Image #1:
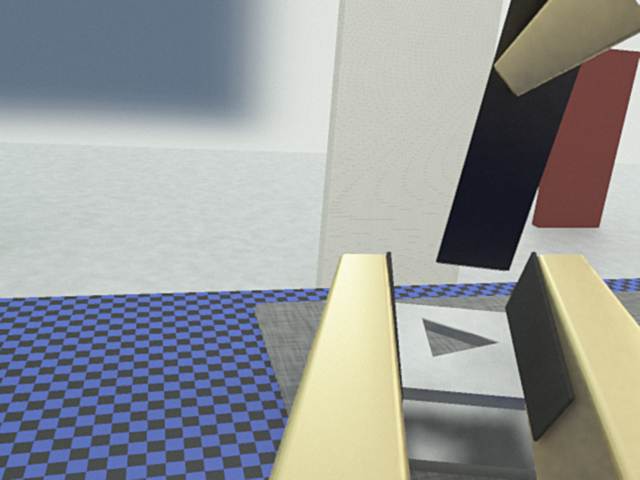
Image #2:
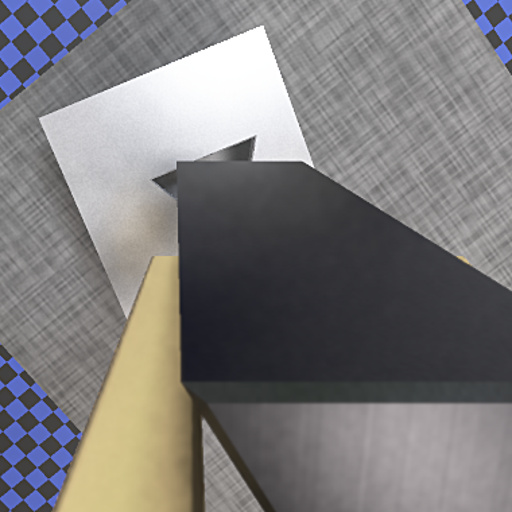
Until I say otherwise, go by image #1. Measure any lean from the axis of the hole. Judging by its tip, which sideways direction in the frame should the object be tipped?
Right
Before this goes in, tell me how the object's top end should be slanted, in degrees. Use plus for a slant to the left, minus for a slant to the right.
+7°
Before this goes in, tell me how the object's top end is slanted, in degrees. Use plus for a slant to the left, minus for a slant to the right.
-7°
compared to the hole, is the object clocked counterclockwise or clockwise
clockwise
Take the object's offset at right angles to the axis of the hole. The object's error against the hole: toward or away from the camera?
Away
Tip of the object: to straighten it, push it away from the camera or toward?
Toward
